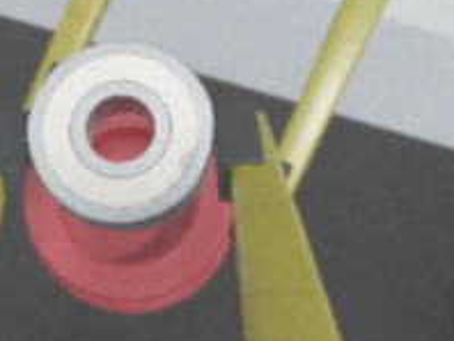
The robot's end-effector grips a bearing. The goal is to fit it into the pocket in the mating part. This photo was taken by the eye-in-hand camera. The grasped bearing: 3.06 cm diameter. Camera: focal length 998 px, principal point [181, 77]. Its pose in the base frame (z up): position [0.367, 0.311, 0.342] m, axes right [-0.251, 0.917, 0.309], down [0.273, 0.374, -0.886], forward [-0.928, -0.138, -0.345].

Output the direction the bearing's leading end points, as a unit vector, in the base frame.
[-0.81, 0.00, -0.59]

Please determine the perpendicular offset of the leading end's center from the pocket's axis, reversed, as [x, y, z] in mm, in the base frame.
[-0.3, -4.3, 0.4]

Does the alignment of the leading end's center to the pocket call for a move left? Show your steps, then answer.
Leading end at [125, 144], pocket at [127, 192]
Gap along the axis ≈ 54.6 mm
Pushed straight in, it lands at [143, 201]
Its miss has a component of 16.6 px right
Scale that way ≈ 4.42 px/mm
Offset = 16.6 / 4.42 = 3.8 mm
Answer: yes

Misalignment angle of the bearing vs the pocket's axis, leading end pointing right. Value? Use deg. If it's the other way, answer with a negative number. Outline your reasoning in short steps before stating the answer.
Leading end at [125, 144]
10 mm back along its center line: [120, 130]
If it were straight, that would be at [120, 130]
The difference has a component of 0.0 px right
At about 6.1 px/mm, that's 0.0 / 6.1 = 0.0 mm
Its tail end leans asin(0.0 / 10) = 0° that way
Answer: 0

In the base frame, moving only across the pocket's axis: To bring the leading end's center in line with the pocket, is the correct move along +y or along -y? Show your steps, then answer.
Move right ≈ -3.8 mm, along [-0.23, 0.92, 0.32]
Move toward the bottom of the picture ≈ -2.2 mm, along [0.54, 0.40, -0.74]
y: -3.8 × 0.92 + -2.2 × 0.4 = -4.4 mm
Answer: -y

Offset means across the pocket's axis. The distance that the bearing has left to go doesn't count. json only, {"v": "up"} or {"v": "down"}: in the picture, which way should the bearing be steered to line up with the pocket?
{"v": "up"}

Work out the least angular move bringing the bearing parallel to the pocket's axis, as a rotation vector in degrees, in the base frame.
[0, 0, 0]
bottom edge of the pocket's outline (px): [125, 262]
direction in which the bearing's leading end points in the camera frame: [0.02, 0.30, 0.95]
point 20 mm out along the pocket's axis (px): [120, 174]
